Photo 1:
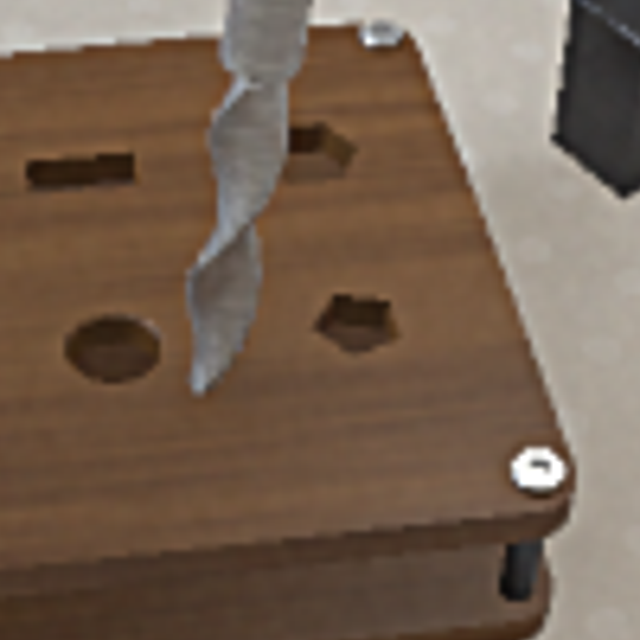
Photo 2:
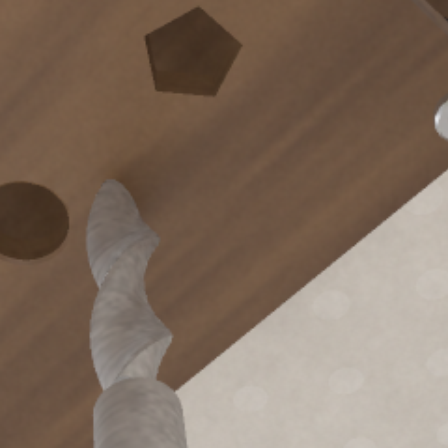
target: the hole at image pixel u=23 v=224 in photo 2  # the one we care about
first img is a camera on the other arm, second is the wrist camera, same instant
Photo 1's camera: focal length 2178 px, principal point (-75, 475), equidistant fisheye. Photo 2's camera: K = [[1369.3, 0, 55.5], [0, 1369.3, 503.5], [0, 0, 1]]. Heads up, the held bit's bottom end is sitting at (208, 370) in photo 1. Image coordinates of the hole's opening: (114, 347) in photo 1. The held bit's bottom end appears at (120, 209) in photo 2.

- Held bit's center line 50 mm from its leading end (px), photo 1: (261, 58)
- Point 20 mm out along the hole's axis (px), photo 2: (13, 310)
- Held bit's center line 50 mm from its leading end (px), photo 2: (137, 415)
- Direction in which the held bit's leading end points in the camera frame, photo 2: [0.00, -0.62, 0.79]
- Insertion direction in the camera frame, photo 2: [0.05, -0.70, 0.71]
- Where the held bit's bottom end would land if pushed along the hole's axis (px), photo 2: (120, 203)
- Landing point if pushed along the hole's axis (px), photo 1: (208, 379)
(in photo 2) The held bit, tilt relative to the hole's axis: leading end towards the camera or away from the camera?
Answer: Away
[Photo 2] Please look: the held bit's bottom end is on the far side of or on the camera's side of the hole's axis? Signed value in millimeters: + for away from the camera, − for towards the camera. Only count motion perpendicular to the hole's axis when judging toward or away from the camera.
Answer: -4.7
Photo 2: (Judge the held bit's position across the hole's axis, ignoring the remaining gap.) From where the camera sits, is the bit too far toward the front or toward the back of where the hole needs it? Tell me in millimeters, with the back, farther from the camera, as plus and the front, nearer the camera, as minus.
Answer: -4.7 mm
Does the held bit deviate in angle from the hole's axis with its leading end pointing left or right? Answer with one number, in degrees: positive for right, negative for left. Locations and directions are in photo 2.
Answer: -3
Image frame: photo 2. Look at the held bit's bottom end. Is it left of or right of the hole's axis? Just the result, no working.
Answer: Right
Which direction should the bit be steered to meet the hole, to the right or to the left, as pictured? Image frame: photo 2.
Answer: It should be steered to the left.
